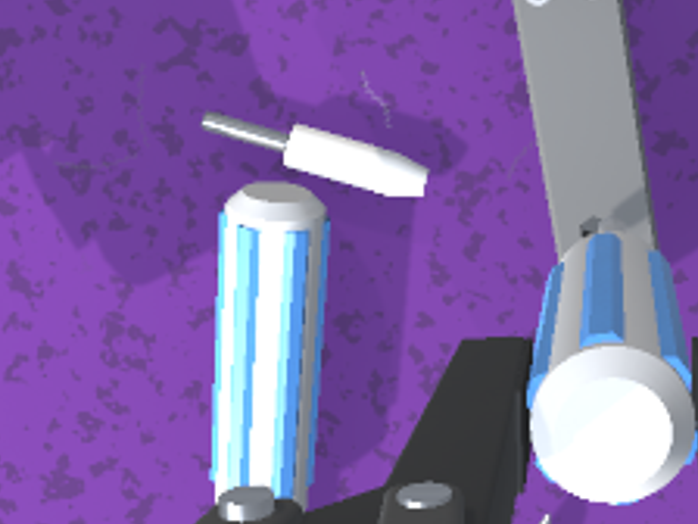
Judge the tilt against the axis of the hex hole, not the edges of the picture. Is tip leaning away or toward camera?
away
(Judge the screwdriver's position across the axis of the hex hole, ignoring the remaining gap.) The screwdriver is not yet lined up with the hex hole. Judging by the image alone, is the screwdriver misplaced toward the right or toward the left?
Toward the right
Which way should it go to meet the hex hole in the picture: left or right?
Left
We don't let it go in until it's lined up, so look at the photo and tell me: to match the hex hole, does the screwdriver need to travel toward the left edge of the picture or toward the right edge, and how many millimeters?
Toward the left edge, 3.4 mm
